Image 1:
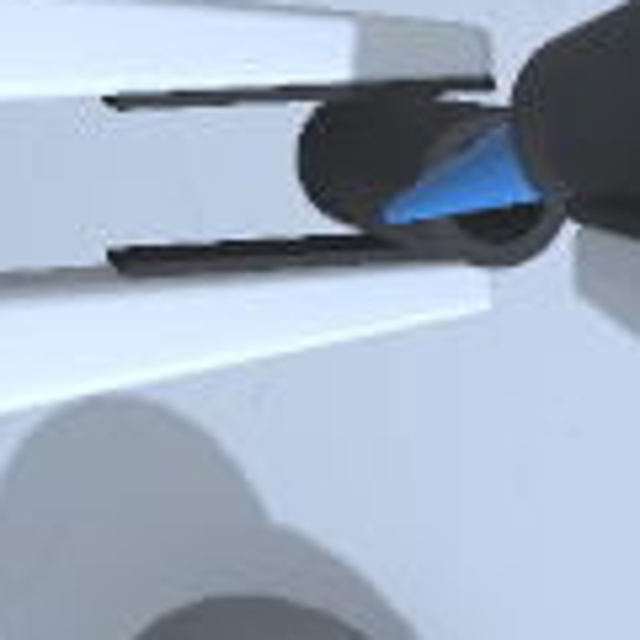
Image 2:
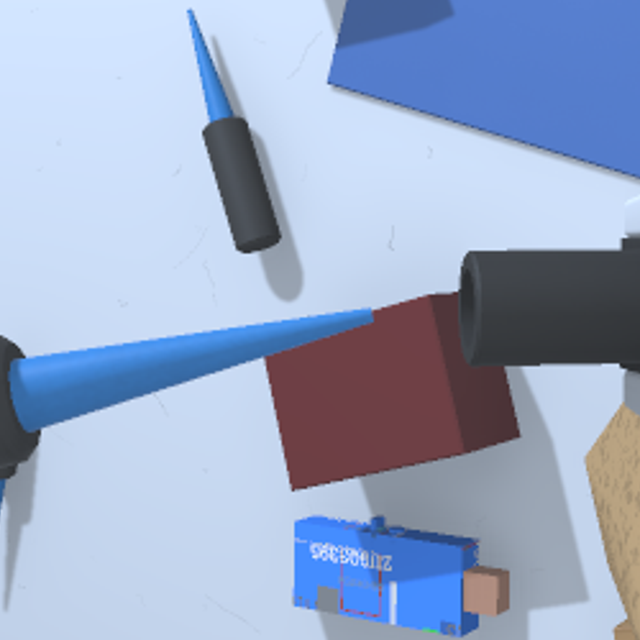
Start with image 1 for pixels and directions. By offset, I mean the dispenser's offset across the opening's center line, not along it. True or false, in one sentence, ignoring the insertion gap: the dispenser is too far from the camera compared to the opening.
False, it is not too far from the camera.
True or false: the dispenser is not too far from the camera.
True
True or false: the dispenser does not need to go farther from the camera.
False
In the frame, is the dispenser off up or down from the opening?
down
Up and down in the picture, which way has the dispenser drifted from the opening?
Down
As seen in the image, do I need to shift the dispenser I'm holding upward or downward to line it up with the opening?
upward
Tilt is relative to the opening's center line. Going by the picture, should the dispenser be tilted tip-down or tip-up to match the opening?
tip-up
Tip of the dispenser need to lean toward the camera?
No
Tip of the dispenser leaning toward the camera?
Yes
